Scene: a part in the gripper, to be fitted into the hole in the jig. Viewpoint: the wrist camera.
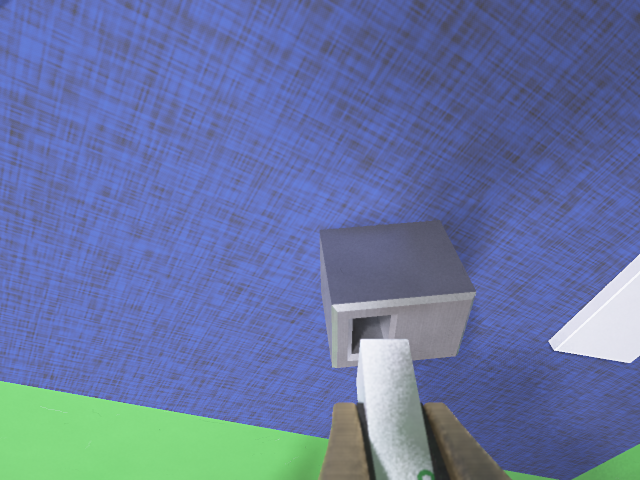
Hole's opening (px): (371, 338)
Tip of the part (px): (380, 360)
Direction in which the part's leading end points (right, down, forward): [0.00, -0.65, 0.76]
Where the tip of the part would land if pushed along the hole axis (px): (365, 298)
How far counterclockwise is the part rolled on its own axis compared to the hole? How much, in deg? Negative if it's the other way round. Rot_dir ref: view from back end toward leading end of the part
-1
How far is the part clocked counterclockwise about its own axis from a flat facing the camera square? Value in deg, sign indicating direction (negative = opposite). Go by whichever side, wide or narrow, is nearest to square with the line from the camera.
-9
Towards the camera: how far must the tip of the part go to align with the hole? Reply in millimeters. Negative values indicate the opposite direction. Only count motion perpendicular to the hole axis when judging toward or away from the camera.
-21.1
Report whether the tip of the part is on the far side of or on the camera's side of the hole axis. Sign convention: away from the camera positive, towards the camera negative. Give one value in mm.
-21.1
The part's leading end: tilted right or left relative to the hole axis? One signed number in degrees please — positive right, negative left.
+6
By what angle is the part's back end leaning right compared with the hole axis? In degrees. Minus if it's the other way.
-6
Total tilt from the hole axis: 6°
